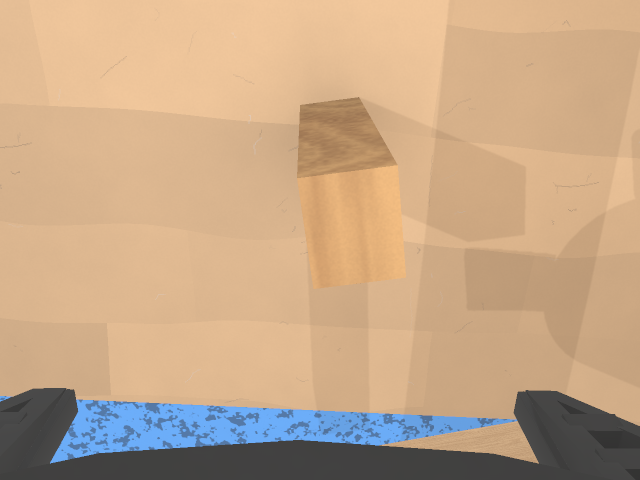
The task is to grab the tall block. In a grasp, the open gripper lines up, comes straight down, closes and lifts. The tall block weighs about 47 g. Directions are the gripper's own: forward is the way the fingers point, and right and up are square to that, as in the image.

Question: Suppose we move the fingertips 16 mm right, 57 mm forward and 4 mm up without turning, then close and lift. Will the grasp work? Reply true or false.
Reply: false

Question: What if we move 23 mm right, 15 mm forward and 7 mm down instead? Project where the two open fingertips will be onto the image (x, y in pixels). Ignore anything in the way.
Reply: (238, 377) and (598, 379)

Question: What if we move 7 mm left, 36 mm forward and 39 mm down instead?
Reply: (127, 433) and (410, 433)
